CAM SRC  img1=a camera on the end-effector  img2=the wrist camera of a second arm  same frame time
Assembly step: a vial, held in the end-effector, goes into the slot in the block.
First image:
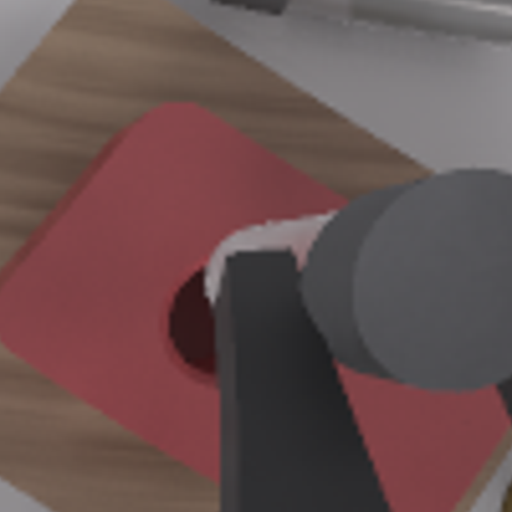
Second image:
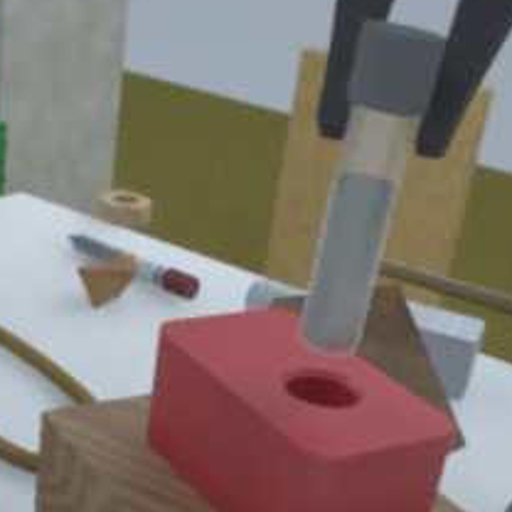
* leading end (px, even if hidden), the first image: [260, 277]
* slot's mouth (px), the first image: [235, 318]
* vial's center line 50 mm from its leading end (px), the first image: [405, 281]
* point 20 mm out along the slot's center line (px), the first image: [280, 327]
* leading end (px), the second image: [326, 344]
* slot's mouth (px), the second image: [322, 387]
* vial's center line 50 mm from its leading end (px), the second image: [387, 99]
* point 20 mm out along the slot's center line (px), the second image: [340, 300]
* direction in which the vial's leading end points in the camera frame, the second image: [-0.17, 0.88, 0.45]
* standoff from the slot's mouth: 12 mm
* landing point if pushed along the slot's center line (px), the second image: [315, 397]
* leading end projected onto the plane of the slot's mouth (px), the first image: [234, 276]
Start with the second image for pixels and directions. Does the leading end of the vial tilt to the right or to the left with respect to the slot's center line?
left
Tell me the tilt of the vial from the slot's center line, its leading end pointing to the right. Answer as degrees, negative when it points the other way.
-2.5
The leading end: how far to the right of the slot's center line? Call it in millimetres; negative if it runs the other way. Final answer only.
-1
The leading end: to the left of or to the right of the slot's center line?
left
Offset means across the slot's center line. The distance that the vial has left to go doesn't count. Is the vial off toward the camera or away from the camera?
toward the camera
